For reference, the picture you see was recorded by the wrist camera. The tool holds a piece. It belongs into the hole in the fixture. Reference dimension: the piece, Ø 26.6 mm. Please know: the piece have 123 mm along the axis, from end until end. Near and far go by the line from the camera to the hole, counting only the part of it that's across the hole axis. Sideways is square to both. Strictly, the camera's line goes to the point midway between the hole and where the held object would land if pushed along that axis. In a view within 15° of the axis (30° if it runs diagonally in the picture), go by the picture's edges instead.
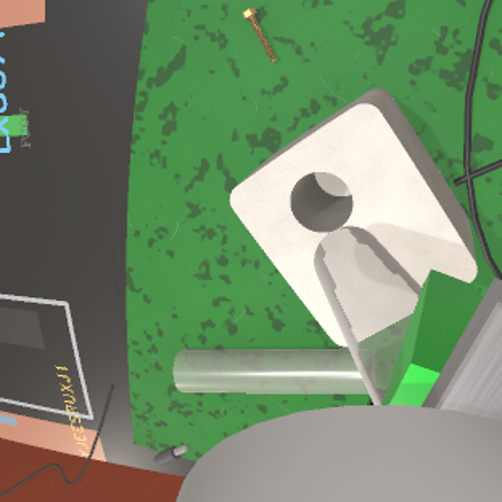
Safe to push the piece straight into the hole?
Not yet. Tilt the piece's back end 13.5° to the left and 13.5° away from the viewer, pivoting on its tip. Shift the piece 19.5 mm to the left and 5.4 mm toward the viewer. Then push it straight in.
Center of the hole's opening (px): (321, 202)
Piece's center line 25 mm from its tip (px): (361, 279)
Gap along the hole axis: 30.5 mm
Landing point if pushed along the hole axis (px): (357, 232)
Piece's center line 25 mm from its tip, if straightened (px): (338, 287)
